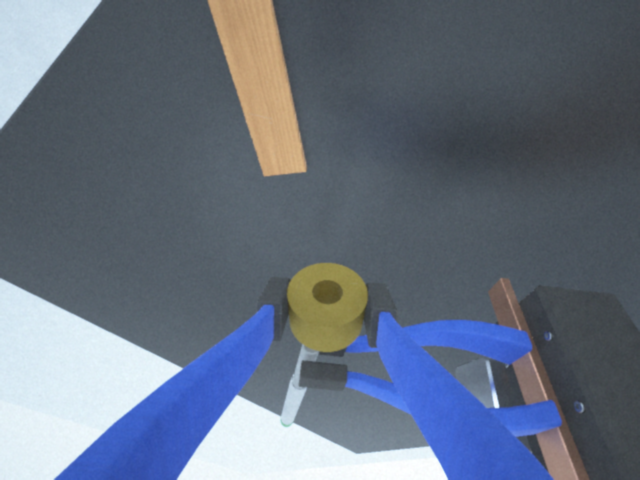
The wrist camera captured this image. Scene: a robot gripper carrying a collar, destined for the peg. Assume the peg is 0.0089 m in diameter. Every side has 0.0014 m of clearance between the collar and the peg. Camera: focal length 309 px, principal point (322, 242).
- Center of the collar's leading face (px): (326, 318)
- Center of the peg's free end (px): (311, 345)
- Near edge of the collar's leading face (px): (314, 350)
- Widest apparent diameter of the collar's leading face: 73 px
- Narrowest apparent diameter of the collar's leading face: 62 px
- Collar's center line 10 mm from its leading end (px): (326, 303)
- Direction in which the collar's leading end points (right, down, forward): [-0.02, 0.74, 0.67]
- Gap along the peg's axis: 28 mm
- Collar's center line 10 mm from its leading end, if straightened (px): (330, 306)
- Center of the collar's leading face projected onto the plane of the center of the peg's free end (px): (316, 345)

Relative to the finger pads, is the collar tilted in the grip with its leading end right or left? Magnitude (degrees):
0.0°

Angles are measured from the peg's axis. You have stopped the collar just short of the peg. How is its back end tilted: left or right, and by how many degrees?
Left, 9.4°

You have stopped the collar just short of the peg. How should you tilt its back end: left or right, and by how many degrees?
Right, 9.4°

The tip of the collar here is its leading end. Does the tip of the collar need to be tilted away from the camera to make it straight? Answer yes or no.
yes

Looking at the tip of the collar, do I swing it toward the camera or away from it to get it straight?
Away
